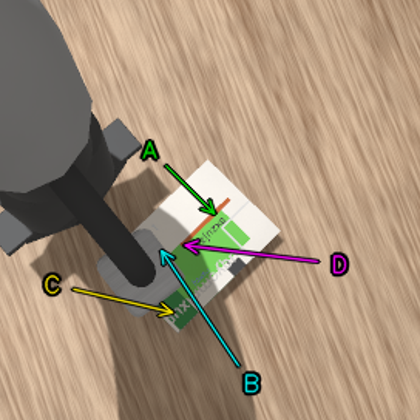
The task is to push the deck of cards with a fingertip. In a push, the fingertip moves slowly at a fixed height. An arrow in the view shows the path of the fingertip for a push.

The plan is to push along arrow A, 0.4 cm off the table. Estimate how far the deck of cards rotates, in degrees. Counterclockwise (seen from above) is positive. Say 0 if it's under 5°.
-23
